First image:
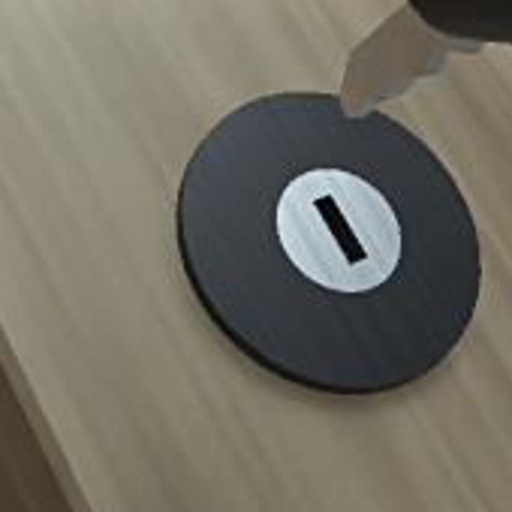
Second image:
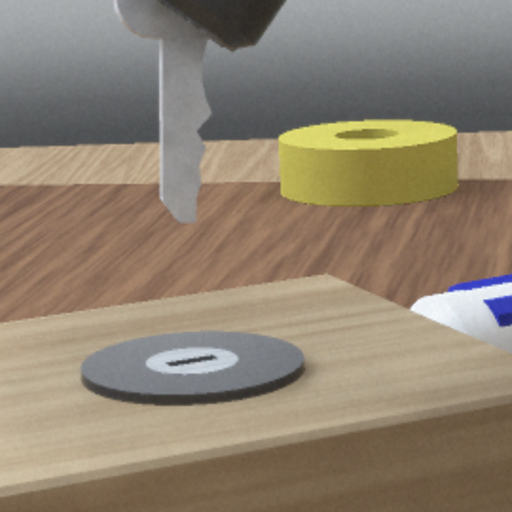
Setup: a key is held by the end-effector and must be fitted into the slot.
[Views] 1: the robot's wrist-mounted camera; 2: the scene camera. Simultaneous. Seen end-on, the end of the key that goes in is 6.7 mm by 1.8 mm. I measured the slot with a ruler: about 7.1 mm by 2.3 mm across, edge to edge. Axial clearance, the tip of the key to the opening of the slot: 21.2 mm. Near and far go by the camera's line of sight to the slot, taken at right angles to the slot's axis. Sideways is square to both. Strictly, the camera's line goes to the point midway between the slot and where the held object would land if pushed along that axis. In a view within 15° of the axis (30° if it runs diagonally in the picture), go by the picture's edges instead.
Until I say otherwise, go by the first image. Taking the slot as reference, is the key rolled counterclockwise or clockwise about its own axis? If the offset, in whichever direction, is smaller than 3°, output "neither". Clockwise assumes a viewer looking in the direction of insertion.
Clockwise
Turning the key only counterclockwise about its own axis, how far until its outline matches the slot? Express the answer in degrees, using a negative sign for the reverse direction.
11
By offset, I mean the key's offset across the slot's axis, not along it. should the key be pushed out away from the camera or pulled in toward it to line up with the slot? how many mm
pushed out away from the camera, 7.0 mm
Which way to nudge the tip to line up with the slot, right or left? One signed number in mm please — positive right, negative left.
6.2
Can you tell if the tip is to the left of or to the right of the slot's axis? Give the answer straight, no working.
Left
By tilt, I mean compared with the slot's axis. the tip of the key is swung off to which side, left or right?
left
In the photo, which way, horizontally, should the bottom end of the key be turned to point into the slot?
Right
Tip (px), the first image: [351, 106]
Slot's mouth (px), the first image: [340, 229]
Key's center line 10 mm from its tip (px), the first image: [423, 43]
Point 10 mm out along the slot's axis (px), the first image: [388, 175]
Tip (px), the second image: [186, 222]
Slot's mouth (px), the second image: [192, 361]
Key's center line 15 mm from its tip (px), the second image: [186, 106]
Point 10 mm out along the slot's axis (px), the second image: [188, 289]
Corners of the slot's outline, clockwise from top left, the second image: [164, 362], [212, 355], [219, 359], [170, 367]
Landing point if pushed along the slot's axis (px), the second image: [195, 380]
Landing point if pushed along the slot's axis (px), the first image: [247, 232]
